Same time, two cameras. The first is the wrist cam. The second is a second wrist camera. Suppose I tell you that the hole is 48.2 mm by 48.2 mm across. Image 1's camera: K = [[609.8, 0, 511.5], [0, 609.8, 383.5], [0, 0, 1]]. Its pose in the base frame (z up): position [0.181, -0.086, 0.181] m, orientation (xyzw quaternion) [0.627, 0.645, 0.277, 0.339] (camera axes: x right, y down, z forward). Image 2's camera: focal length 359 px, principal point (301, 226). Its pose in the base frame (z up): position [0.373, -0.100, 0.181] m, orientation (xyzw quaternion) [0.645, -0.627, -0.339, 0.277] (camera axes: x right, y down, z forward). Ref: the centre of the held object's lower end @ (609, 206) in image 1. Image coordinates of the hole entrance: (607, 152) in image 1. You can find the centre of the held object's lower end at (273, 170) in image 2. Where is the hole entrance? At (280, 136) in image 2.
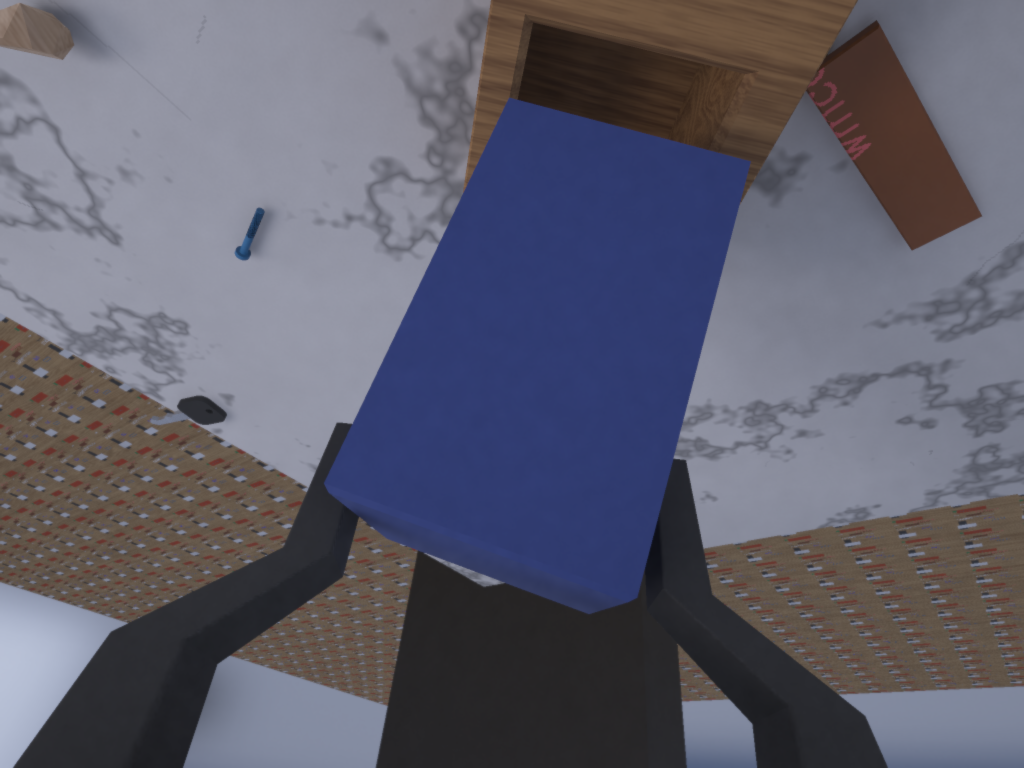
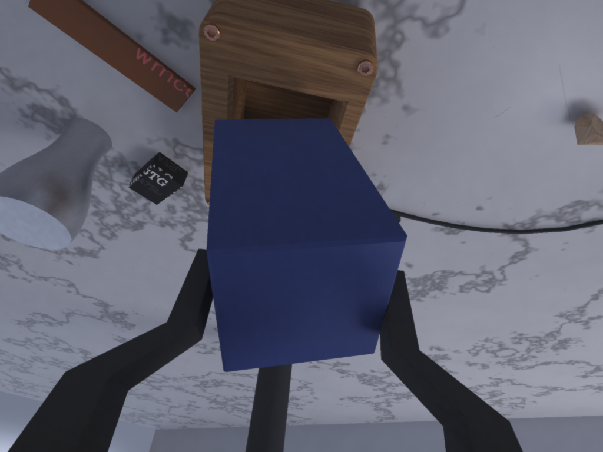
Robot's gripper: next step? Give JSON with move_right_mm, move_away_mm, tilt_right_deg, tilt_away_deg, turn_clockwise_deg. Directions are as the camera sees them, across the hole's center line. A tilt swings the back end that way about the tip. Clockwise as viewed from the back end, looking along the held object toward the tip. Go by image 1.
{"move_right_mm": -0.4, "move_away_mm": 0.6, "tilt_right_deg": 16, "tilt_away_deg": -13, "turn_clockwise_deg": 7}

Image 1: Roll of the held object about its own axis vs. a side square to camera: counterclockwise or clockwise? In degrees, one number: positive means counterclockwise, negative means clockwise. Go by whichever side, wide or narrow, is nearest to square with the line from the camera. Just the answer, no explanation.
5
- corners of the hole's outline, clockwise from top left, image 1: (532, 26), (746, 78), (663, 247), (495, 211)
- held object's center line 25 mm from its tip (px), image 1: (576, 298)
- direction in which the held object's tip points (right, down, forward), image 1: [0.33, -0.87, 0.36]
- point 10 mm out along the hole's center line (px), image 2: (278, 149)
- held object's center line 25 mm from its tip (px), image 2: (280, 200)
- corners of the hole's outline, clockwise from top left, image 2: (232, 79), (343, 104), (318, 180), (229, 163)
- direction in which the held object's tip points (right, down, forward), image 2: [-0.17, -0.59, 0.79]
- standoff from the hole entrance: 23 mm
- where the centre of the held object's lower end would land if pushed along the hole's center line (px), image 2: (280, 137)
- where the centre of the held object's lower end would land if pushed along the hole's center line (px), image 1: (608, 150)
